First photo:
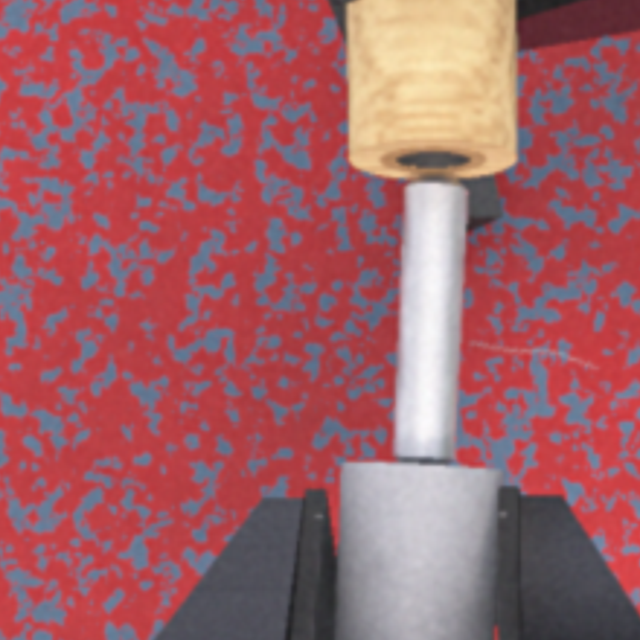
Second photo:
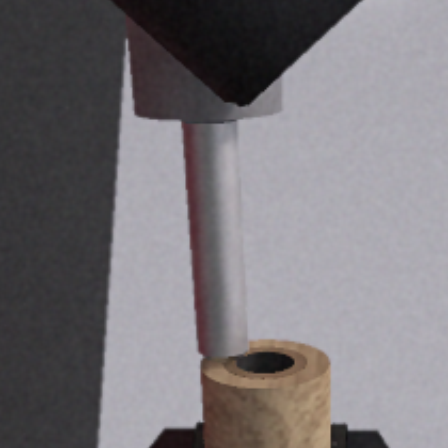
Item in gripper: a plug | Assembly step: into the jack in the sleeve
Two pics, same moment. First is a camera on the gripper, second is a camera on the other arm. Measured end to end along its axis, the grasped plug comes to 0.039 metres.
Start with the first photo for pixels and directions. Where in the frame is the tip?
(436, 180)
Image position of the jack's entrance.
(433, 159)
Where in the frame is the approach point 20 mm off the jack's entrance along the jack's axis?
(437, 489)
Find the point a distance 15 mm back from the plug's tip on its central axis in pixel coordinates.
(425, 420)
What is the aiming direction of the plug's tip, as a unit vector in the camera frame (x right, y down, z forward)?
[0.05, -0.99, -0.10]
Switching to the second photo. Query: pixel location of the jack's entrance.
(265, 362)
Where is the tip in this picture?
(223, 356)
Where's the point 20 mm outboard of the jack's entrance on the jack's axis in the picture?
(257, 91)
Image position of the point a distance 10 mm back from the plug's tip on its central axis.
(215, 226)
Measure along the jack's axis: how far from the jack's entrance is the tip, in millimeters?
1 mm
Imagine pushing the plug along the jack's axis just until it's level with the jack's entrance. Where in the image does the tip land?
(224, 362)
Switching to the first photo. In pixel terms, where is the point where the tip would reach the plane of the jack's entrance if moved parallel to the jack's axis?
(436, 172)
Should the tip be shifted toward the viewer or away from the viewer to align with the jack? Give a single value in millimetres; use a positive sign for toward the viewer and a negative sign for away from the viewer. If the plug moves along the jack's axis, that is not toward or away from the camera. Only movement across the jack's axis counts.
3
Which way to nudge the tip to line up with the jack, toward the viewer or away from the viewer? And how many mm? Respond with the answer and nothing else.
3 mm toward
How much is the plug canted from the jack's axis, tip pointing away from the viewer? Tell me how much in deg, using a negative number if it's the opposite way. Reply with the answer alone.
-1
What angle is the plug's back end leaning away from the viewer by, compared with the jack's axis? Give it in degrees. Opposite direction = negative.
1
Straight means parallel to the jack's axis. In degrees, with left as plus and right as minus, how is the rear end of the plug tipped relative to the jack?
+3°
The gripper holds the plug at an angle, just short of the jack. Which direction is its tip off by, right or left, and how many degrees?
Right, 3 degrees
